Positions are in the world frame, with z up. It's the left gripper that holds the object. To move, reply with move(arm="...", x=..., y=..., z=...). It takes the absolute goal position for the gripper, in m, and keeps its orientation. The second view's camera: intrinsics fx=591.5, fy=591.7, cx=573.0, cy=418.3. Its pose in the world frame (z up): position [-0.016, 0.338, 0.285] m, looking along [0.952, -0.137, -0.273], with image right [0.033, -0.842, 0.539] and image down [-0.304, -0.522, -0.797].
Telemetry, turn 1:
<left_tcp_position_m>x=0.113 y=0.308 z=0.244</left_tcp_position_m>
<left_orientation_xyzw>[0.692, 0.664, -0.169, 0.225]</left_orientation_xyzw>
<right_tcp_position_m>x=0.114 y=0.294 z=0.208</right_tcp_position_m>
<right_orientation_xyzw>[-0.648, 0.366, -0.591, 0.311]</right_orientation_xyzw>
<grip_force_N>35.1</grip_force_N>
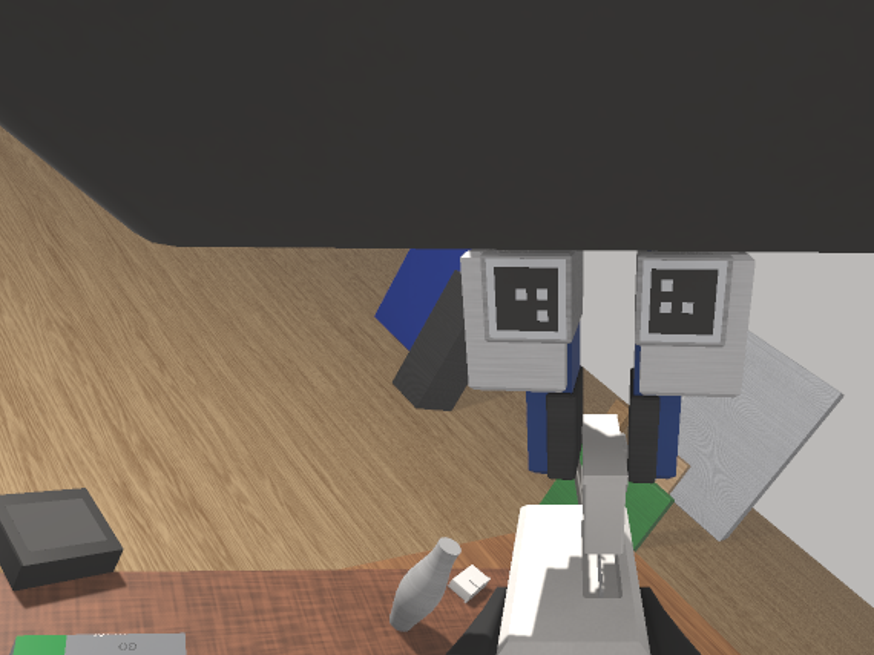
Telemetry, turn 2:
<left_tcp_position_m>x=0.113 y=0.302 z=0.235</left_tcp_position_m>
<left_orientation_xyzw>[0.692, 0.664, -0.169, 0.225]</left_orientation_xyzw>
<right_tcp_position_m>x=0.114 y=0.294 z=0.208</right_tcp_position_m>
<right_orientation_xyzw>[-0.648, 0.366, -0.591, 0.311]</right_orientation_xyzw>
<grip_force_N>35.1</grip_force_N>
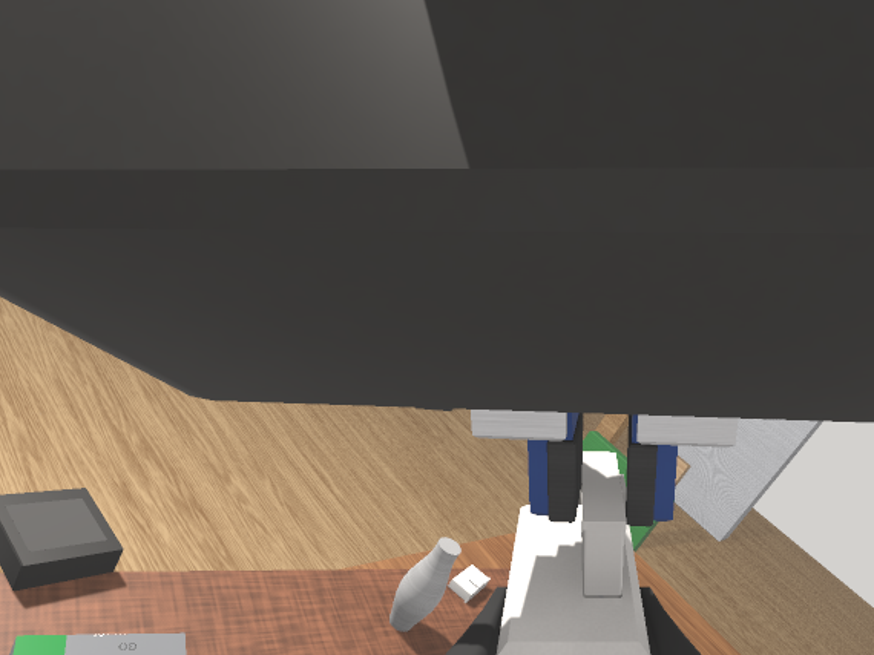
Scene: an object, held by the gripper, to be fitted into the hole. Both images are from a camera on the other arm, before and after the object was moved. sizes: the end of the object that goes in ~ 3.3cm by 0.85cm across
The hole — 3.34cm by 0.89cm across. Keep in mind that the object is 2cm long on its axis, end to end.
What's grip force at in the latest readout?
35.1 N
